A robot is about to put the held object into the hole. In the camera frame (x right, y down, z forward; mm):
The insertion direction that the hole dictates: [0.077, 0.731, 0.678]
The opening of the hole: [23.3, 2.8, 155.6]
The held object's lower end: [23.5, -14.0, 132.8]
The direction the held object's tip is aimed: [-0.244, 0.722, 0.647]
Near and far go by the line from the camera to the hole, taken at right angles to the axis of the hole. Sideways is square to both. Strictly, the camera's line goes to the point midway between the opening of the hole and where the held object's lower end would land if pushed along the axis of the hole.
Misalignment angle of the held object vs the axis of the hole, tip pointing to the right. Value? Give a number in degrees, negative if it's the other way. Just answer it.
-18

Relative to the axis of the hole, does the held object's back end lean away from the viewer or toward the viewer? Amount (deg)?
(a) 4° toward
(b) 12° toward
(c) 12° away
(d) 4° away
d

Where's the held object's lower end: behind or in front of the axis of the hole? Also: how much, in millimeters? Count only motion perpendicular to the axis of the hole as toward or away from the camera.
4.9 mm in front

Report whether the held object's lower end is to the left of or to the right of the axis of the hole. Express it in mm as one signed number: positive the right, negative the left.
3.1
